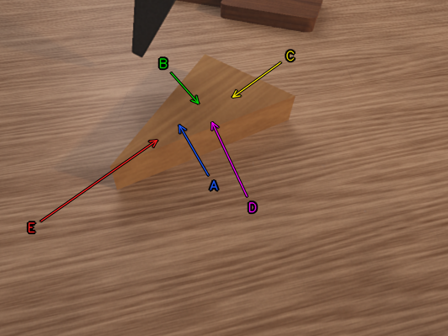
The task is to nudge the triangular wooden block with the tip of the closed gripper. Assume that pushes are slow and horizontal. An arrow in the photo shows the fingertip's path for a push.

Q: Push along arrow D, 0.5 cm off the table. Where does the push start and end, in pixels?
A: From (247, 196) to (212, 122)

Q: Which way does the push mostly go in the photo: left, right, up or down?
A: up

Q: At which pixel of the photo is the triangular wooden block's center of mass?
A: (209, 110)

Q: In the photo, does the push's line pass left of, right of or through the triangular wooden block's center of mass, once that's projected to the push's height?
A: Through it

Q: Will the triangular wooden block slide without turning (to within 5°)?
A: Yes.
